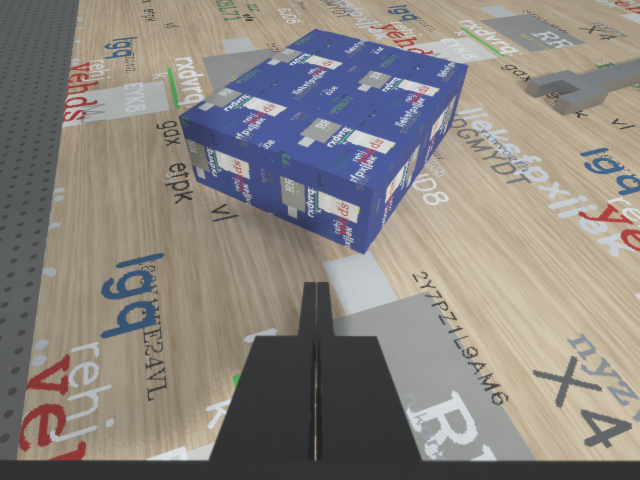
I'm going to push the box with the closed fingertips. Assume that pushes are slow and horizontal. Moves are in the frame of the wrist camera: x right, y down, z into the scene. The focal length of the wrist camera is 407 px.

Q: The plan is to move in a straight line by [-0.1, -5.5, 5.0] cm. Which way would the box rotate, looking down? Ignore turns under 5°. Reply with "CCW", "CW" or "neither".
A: neither

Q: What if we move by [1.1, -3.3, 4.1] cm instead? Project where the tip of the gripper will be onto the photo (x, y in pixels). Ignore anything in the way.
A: [337, 227]

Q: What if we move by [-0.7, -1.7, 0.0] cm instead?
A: [300, 262]
